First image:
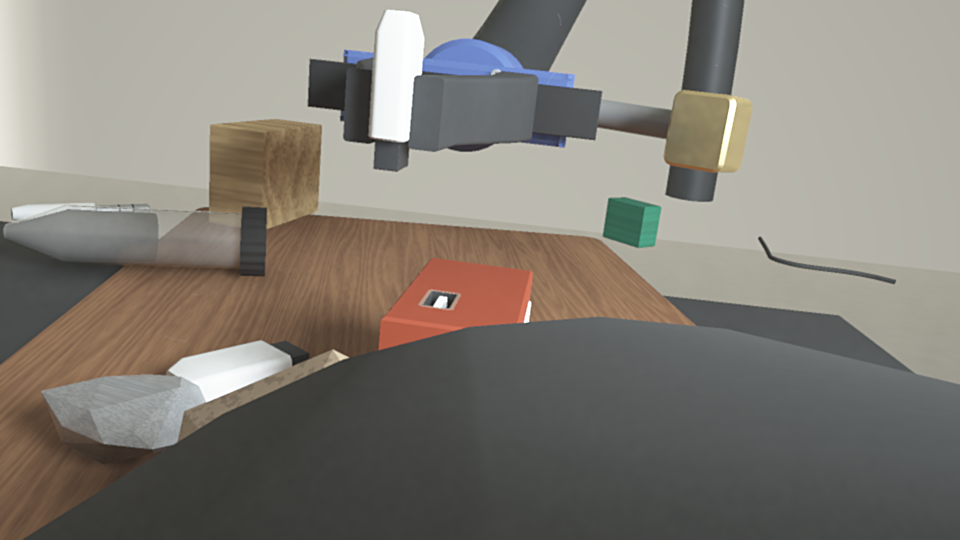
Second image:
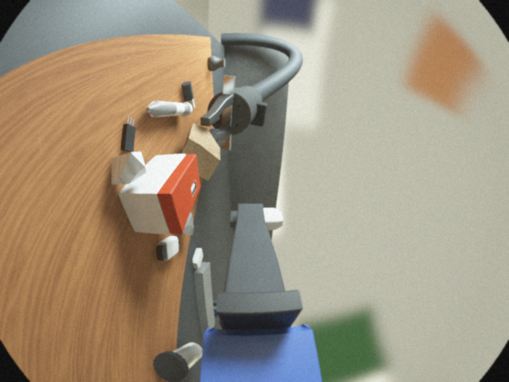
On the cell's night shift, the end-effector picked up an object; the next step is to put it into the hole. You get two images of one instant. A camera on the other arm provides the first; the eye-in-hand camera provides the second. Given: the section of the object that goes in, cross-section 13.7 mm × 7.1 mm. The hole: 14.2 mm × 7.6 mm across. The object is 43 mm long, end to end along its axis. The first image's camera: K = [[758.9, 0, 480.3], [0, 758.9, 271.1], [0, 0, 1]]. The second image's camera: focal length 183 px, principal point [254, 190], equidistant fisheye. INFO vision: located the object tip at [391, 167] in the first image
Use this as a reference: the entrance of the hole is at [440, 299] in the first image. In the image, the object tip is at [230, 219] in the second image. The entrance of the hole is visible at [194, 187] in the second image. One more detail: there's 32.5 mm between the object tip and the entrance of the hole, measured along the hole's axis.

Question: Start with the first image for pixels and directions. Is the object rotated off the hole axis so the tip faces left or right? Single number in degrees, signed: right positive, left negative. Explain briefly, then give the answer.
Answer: Tip at [391, 167]
30 mm back along its center line: [398, 61]
If it were straight, that would be at [398, 61]
The difference has a component of 0.4 px left
At about 3.58 px/mm, that's 0.4 / 3.58 = 0.1 mm
Its tail end leans asin(0.1 / 30) = 0° that way
Final answer: 0
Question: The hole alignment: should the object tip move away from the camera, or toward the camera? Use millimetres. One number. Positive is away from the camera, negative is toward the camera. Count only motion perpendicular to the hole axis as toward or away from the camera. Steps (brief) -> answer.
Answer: The first image: tip at [391, 167], hole at [440, 299]
The second image: tip at [230, 219], hole at [194, 187]
Let g be the gap along the axis, d the offset away from the first image's camera, and s the offset to the right in the first image
s ≈ -17.1 mm
In the first image it looks 37.0 mm out along the axis: 0.95 g + 0.3 d + 0.01 s = 37.0
In the second image it looks 26.5 mm across the axis (down is positive): 0.67 d - 0.74 s = 26.5
Solving: g = 32.6 mm, d = 20.7 mm
Final answer: -20.7
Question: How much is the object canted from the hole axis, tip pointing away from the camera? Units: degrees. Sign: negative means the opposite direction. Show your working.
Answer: If it were straight, the object would be seen about 82° from end-on
It's seen about 82° from end-on
Its tail end leans 82 - 82 = 0°
Final answer: 0
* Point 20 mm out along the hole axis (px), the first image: [447, 229]
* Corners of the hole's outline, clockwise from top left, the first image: [431, 290], [457, 294], [449, 309], [421, 305]
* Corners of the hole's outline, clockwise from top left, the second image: [195, 180], [196, 187], [192, 196], [191, 188]
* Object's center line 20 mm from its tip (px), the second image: [254, 219]
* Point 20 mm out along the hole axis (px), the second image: [216, 187]
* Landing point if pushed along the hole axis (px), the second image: [193, 218]
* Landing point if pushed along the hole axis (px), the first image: [383, 274]
